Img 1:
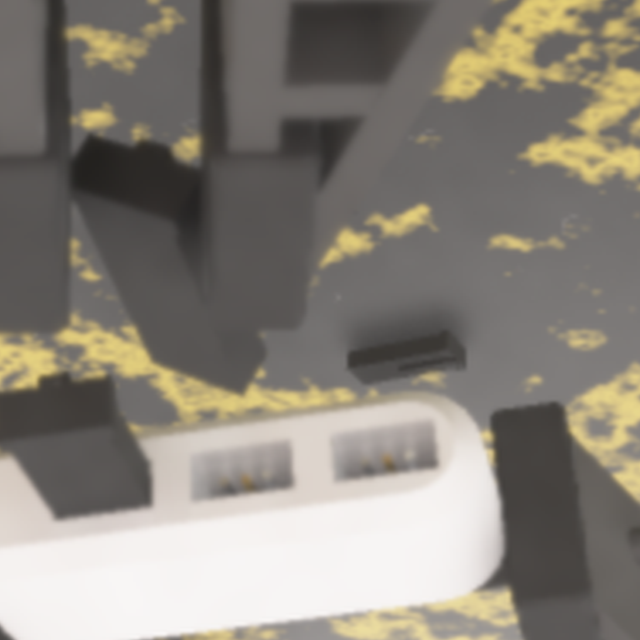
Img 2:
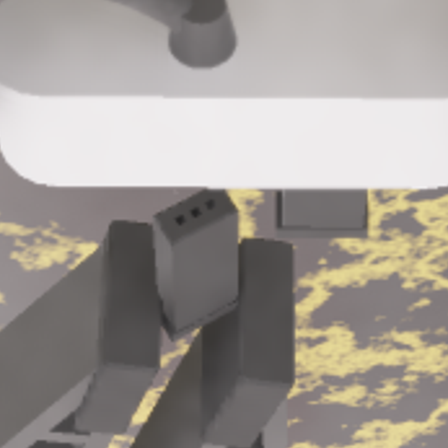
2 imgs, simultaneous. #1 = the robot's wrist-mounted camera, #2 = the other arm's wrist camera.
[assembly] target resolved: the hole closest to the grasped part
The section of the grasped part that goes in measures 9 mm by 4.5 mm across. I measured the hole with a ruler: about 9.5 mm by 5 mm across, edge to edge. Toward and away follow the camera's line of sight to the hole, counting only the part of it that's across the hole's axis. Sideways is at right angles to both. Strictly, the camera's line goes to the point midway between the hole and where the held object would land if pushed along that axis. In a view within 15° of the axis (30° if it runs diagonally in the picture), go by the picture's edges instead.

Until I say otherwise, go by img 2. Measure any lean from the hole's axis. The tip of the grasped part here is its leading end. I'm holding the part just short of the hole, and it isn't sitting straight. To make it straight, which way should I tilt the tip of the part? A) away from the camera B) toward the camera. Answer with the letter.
A
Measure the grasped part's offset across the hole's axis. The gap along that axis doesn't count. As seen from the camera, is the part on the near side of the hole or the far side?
far
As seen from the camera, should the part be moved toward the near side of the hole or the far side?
near
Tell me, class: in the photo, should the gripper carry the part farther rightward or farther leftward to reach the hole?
It should carry it farther rightward.
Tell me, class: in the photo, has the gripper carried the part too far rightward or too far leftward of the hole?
It has carried it too far leftward.
